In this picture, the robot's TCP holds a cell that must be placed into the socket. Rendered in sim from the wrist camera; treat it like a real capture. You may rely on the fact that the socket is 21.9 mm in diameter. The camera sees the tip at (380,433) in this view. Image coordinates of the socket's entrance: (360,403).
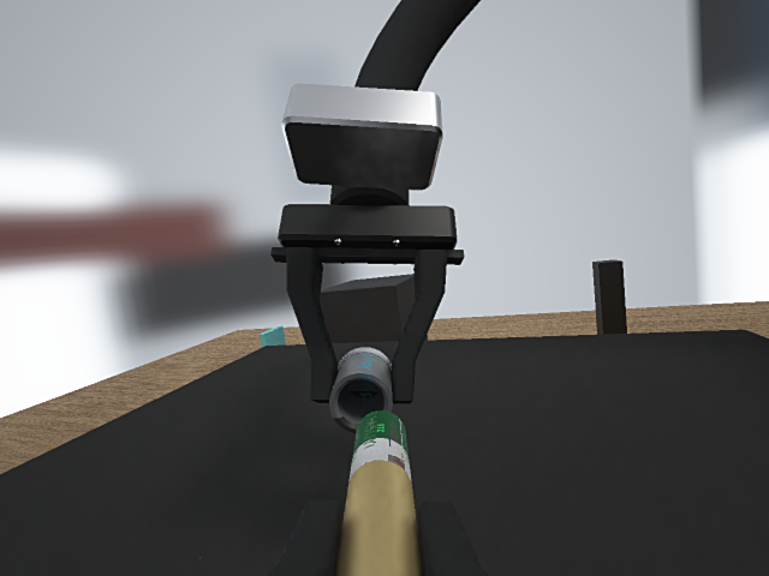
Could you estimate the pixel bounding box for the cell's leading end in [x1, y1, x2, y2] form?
[356, 410, 405, 456]

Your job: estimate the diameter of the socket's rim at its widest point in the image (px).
48

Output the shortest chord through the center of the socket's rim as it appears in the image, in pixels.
45

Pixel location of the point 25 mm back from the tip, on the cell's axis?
(380,474)

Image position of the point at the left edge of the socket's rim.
(337,402)

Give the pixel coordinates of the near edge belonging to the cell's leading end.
(382,410)

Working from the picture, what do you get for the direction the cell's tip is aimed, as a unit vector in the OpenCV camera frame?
[0.00, -0.10, 0.99]

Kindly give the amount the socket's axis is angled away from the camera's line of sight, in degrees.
27

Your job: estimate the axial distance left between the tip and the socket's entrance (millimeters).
12

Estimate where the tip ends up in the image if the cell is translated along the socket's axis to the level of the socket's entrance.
(381,419)

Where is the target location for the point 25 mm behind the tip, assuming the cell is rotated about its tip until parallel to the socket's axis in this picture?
(380,474)

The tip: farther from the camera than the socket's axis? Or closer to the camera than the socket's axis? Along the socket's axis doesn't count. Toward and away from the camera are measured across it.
farther

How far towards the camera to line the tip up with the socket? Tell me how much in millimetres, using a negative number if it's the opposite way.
+7
